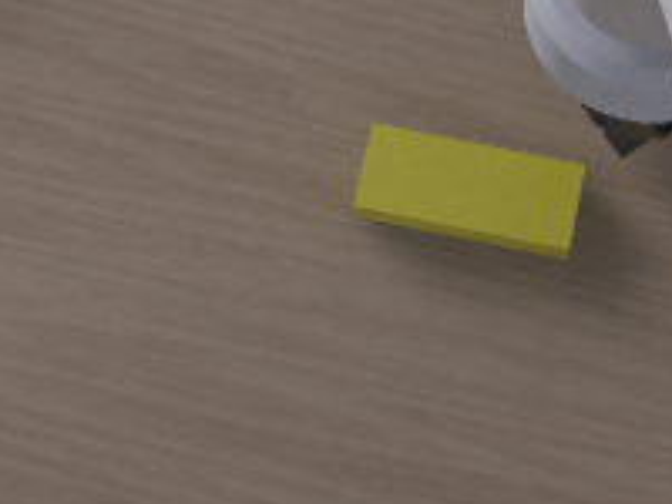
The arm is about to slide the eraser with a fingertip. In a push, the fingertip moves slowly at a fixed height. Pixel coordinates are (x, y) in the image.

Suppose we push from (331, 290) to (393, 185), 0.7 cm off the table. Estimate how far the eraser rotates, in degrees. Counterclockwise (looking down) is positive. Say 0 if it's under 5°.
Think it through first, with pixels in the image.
In the image, it goes mostly up.
The center of mass is at (470, 191).
The push's line passes left of the center of mass.
Pushing up, left of the center of mass, turns it clockwise.
Answer: -29
